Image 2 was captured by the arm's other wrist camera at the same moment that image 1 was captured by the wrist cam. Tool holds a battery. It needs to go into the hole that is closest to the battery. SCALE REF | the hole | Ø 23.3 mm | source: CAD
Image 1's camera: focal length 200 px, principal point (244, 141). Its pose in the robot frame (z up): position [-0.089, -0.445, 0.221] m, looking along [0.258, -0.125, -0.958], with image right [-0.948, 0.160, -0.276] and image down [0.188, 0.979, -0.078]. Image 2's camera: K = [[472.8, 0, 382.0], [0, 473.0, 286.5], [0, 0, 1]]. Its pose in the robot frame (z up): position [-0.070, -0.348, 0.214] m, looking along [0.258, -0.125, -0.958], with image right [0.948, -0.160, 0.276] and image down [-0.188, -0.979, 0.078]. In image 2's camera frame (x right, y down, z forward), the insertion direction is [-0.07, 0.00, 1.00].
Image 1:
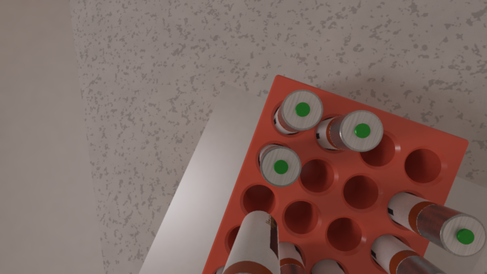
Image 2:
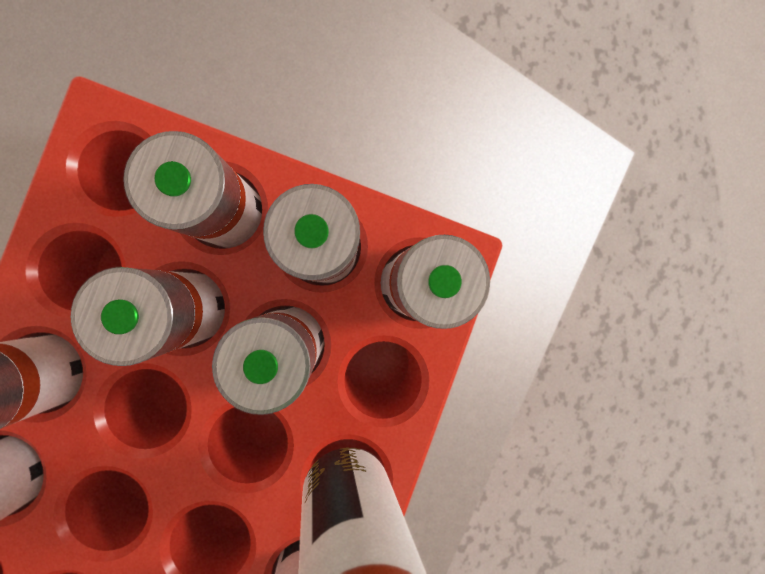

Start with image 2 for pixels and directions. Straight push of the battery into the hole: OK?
Not yet. Tilt the battery's tail end 4.4° left, pivoting on its tip. Shift the battery 7.8 mm away from the camera. Then push it straight in.
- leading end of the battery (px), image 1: (259, 228)
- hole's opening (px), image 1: (259, 201)
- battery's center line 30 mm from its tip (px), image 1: (254, 259)
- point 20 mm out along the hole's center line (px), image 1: (259, 212)
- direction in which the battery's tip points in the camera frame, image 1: [0.15, 0.00, 0.99]
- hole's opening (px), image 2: (347, 480)
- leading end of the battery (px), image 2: (346, 490)
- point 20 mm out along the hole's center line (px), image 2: (346, 513)
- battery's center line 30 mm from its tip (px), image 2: (358, 561)
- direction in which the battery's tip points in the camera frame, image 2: [-0.15, 0.00, 0.99]
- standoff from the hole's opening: 25.0 mm
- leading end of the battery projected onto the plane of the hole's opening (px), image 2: (346, 454)
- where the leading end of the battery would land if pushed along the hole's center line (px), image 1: (259, 213)
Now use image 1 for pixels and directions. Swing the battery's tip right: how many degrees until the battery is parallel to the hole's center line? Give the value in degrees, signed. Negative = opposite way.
-4.4
